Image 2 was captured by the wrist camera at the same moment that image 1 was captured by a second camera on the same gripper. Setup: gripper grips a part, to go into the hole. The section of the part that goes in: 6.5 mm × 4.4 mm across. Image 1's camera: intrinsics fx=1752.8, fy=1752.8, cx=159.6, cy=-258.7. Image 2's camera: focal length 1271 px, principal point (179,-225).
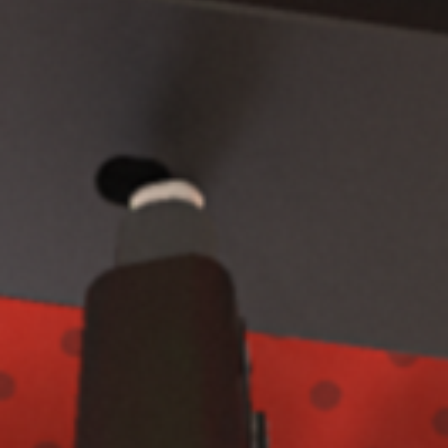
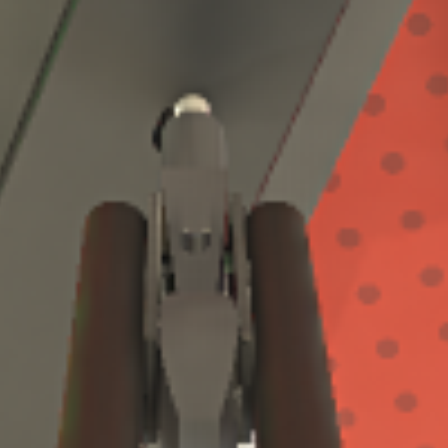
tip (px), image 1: (166,204)
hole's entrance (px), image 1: (134,182)
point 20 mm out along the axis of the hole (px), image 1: (136,293)
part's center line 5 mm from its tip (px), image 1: (166,232)
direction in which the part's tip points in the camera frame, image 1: [0.00, -0.25, 0.97]
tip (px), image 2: (192,118)
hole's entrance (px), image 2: (175,131)
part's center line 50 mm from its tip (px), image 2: (198,405)
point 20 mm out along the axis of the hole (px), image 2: (166,218)
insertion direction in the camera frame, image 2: [0.04, -0.22, 0.97]
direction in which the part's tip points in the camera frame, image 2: [0.00, -0.25, 0.97]
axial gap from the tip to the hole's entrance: 1 mm
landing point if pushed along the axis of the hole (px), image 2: (192,114)
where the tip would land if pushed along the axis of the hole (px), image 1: (165,199)
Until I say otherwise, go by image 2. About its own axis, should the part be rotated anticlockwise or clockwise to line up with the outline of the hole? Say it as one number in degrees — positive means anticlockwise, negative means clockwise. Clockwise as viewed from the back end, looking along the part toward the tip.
-21
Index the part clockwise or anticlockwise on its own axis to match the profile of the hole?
clockwise
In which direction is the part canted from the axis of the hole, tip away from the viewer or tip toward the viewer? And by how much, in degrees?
toward, 2°
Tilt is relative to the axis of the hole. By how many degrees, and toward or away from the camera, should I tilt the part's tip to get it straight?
2 degrees, away from the camera.
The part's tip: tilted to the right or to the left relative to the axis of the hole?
left
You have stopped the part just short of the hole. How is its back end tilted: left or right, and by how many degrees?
Right, 3°
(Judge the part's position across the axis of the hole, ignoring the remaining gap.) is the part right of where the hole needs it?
yes
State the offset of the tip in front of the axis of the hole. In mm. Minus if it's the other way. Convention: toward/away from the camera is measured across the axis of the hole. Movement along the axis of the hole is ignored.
3
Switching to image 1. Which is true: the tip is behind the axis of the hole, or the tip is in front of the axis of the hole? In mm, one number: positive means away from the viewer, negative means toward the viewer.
2
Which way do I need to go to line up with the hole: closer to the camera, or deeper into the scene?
Closer to the camera.
